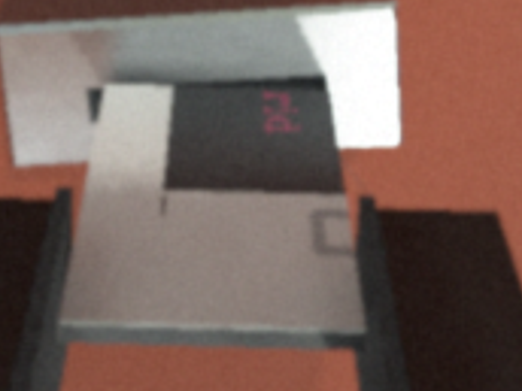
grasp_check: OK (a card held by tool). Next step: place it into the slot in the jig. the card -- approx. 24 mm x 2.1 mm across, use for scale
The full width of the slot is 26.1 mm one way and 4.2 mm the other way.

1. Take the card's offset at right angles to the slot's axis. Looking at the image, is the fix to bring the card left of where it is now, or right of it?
The fix is to bring it left.
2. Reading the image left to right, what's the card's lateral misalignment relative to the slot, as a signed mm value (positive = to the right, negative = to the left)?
+1.1 mm
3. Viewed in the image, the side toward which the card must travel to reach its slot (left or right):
Left
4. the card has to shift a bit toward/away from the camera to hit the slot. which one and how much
away, 1.2 mm
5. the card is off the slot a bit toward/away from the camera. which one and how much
toward, 1.2 mm
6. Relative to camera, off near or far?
Near
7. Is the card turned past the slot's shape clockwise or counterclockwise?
clockwise
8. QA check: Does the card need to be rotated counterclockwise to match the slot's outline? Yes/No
Yes
